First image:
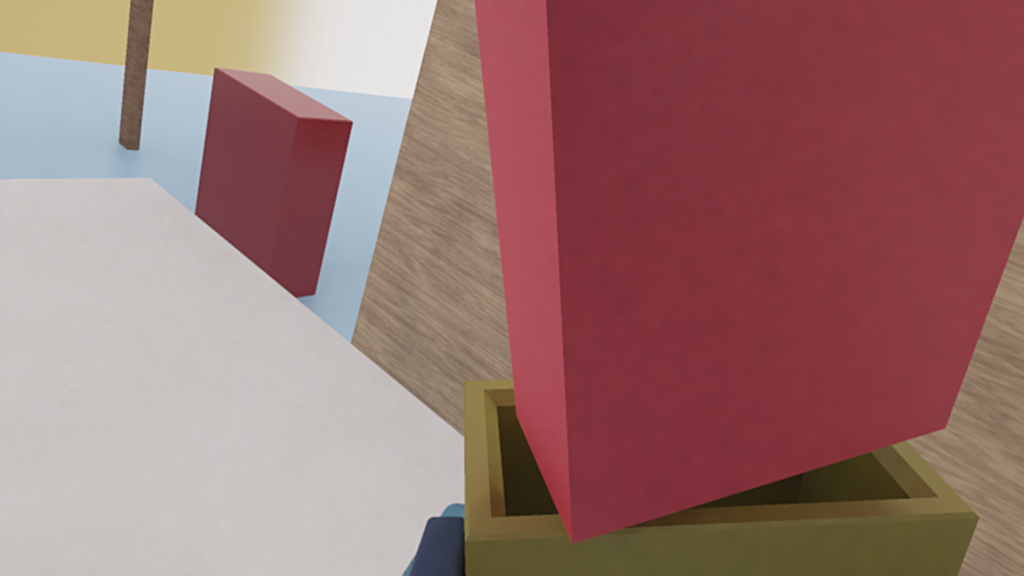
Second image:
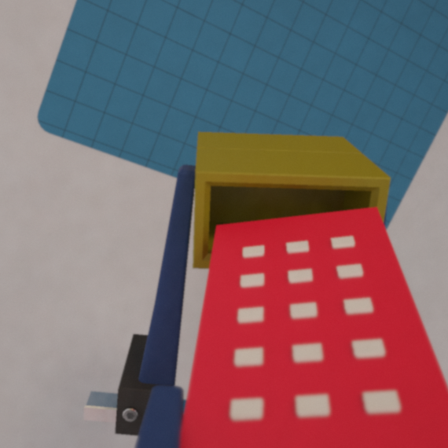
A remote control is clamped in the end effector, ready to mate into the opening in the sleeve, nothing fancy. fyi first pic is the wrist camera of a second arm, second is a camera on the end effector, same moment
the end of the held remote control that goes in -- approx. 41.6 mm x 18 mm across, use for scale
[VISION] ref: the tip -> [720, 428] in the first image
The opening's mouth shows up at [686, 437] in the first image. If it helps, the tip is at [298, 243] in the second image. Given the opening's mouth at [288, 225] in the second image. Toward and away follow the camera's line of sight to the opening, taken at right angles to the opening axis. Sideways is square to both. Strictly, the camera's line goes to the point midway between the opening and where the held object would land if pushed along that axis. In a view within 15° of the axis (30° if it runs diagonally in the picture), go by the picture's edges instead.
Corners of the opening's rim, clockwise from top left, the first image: [496, 395], [824, 385], [915, 487], [505, 505]
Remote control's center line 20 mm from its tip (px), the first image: [739, 276]
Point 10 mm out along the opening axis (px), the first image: [696, 364]
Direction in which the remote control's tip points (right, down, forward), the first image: [0.08, 0.83, 0.55]
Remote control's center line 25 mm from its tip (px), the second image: [303, 299]
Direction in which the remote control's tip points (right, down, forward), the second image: [0.10, -0.48, 0.87]
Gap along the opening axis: 0.39 cm
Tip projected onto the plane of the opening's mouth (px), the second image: [295, 238]
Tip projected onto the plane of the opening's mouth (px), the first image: [716, 457]
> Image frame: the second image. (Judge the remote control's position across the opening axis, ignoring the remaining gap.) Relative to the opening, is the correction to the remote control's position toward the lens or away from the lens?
Toward the lens
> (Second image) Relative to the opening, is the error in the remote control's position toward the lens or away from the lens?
Away from the lens
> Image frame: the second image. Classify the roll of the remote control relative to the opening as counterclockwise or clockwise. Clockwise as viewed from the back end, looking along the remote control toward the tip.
Counterclockwise
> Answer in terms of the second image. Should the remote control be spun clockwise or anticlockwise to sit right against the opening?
clockwise
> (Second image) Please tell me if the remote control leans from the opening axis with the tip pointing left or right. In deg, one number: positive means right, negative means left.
8
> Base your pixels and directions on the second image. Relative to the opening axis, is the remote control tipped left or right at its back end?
Left
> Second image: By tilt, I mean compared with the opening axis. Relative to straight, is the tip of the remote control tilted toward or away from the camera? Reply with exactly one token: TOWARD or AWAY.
TOWARD
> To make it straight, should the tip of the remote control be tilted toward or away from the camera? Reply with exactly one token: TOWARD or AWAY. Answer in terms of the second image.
AWAY
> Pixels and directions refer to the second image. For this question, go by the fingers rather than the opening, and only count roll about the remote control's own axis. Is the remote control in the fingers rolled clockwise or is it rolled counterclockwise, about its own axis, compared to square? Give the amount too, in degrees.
12° counterclockwise
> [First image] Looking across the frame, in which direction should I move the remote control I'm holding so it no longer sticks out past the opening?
To the left.
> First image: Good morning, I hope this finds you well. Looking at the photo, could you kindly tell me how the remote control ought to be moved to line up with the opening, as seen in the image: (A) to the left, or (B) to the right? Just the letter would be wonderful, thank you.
A
